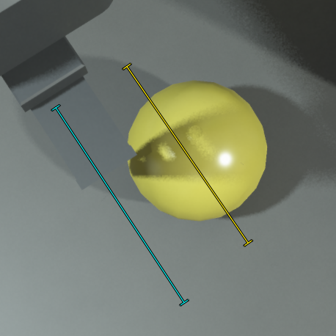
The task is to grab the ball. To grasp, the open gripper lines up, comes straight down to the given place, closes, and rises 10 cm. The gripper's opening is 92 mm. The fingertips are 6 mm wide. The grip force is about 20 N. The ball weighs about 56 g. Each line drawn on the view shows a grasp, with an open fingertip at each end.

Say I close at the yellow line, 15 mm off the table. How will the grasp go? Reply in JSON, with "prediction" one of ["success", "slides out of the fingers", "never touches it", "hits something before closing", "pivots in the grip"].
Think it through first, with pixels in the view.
Open fingertips: [126, 66] and [248, 243]
Way in: clear.
The fingers overlap it by 41 mm from their tips.
Width at the pads: 56 mm
Once gripped, the pads press on it head-on.
Weight: about 56 g
Center of mass: [196, 151], 3 mm horizontally from the middle of where it's gripped
The pads can hold that.
Answer: {"prediction": "success"}
